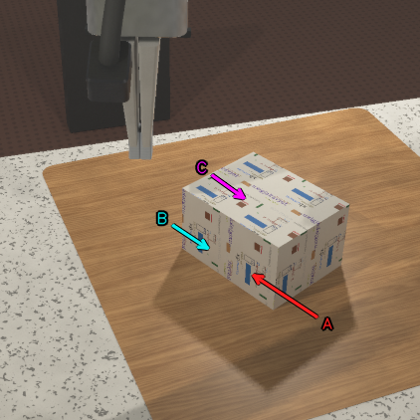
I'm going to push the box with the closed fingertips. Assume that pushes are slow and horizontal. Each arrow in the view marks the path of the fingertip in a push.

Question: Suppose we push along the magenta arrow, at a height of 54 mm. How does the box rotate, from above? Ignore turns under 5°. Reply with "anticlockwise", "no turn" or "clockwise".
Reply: no turn

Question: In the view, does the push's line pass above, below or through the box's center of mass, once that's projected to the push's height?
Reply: Through it
